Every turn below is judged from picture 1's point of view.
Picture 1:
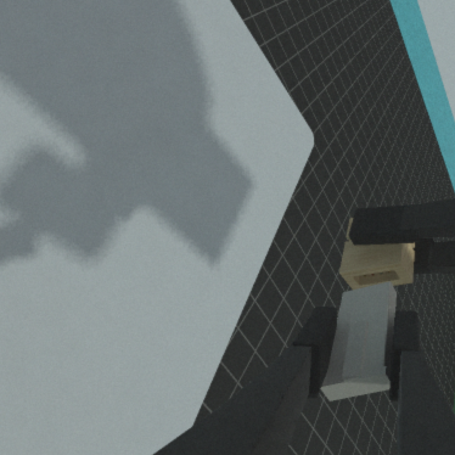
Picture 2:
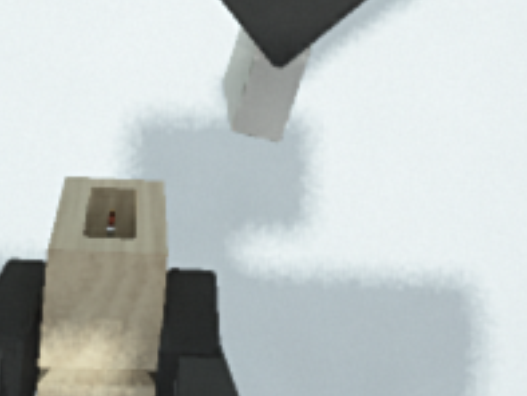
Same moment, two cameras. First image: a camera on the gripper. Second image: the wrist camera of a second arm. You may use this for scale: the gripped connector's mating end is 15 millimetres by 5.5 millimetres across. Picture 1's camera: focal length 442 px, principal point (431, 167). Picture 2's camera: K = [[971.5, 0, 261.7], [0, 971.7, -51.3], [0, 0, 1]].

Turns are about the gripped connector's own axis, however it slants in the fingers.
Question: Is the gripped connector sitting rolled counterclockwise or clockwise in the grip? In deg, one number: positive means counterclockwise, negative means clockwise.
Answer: 22
